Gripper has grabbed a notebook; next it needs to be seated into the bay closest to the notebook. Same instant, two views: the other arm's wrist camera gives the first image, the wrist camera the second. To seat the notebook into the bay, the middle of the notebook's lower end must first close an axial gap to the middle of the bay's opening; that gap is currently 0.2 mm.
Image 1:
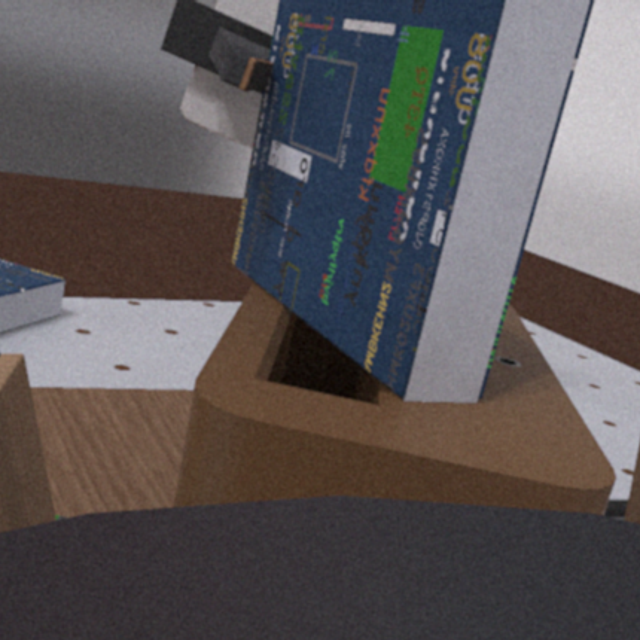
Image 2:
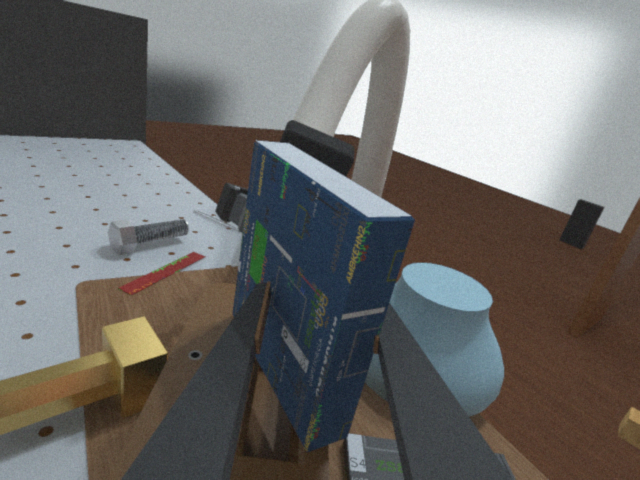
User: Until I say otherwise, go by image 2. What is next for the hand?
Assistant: Turn the notebook 29.1° clockwise, as seen from its back end. Then guide it straight in.
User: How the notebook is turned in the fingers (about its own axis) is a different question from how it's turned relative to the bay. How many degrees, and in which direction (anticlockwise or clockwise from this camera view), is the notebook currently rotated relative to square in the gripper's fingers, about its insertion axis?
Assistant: 29.1°, anticlockwise
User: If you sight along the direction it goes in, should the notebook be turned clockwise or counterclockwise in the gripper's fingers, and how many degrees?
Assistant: Clockwise, 29.1 degrees
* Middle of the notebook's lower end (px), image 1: (336, 323)
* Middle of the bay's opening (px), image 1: (335, 323)
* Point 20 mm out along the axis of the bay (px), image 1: (354, 237)
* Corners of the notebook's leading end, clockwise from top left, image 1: (235, 266), (292, 272), (475, 401), (402, 399)
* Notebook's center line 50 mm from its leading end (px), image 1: (386, 97)
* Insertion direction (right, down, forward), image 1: [-0.21, 0.93, 0.31]
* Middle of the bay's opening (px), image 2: (281, 367)
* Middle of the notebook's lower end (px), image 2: (280, 367)
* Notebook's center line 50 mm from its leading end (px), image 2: (298, 276)
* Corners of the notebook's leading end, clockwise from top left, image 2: (234, 315), (262, 311), (344, 439), (308, 452)
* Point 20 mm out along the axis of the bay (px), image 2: (287, 333)
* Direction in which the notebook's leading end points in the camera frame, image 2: [-0.19, 0.90, 0.39]
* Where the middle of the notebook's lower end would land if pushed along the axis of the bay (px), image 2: (280, 367)
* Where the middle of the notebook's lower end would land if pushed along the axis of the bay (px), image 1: (336, 324)
